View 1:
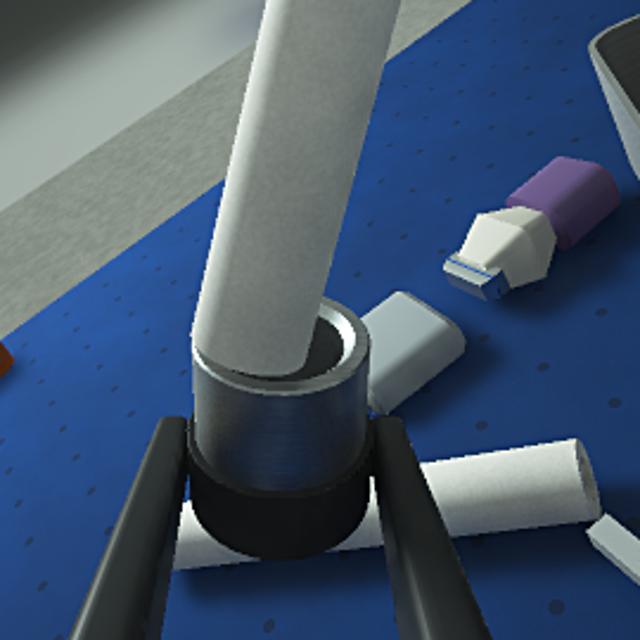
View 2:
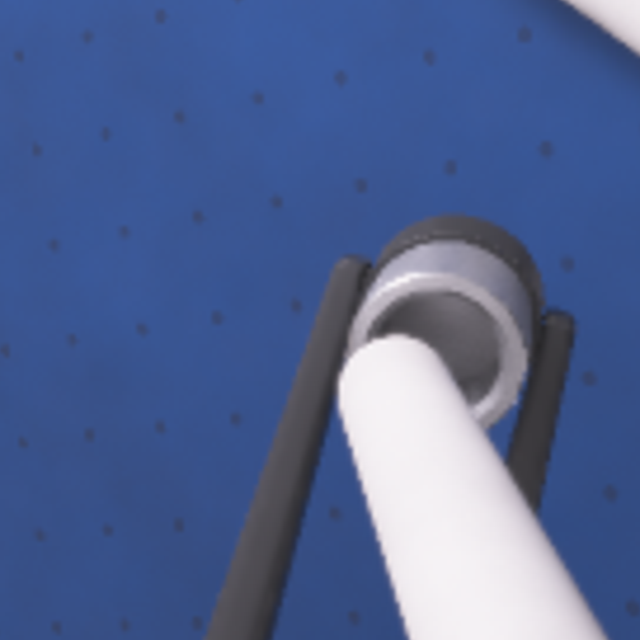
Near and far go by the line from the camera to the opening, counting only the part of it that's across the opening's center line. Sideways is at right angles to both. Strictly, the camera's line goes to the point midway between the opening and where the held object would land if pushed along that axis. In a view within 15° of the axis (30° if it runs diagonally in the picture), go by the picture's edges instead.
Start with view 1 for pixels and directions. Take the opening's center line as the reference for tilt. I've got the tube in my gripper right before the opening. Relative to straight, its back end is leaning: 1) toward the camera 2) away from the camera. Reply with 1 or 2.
2

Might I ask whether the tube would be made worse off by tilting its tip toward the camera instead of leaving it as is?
Yes

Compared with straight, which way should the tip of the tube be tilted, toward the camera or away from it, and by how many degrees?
Away from the camera, 9°

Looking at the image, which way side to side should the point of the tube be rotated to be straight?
Right

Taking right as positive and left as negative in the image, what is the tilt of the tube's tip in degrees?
-13°

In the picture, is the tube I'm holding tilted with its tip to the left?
Yes

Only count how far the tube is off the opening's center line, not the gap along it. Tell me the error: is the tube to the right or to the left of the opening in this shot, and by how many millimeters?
To the left, 5.2 millimeters

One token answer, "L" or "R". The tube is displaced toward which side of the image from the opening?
L

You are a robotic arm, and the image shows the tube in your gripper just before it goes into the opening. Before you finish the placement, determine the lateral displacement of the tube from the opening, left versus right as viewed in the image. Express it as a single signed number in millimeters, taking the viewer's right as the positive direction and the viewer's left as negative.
-5.2 mm

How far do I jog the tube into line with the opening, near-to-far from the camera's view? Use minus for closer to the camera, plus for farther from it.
+6.2 mm
